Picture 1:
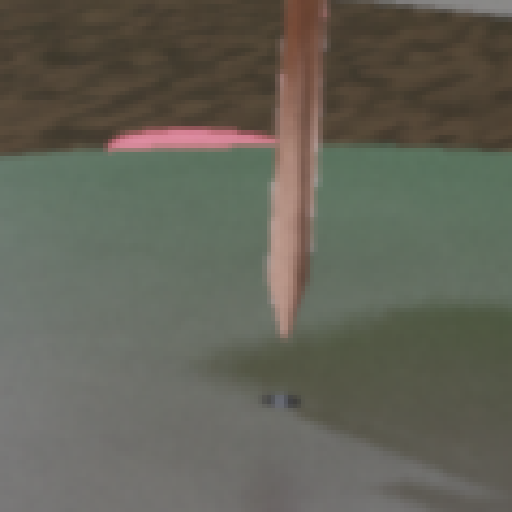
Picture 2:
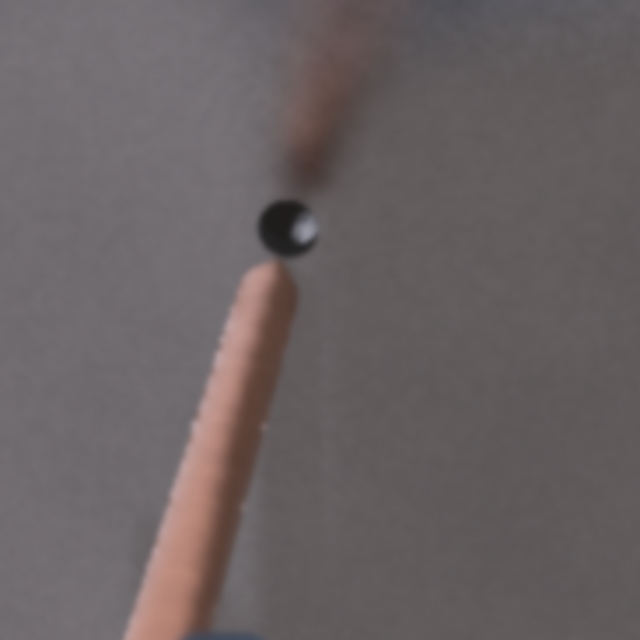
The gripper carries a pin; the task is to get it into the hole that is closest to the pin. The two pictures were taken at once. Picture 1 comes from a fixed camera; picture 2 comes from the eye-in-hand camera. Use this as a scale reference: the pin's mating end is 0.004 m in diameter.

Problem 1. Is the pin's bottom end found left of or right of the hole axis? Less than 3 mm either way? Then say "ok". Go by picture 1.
ok
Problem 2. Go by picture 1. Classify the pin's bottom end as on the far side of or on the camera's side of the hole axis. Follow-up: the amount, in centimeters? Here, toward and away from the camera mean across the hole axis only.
0.01 cm to the far side
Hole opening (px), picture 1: [281, 400]
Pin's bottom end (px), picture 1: [285, 337]
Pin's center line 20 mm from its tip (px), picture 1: [297, 140]
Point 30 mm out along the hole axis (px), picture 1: [299, 106]
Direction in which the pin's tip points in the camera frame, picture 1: [-0.02, 0.95, 0.30]
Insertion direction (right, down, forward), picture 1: [-0.02, 0.95, 0.30]
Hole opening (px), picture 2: [287, 228]
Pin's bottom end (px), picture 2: [278, 262]
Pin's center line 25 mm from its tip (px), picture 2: [234, 412]
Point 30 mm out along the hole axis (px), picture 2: [237, 401]
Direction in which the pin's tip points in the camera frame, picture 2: [0.17, -0.23, 0.96]
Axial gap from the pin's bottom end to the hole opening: 0.67 cm
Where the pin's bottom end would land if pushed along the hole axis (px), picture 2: [288, 228]
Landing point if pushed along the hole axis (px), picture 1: [281, 400]
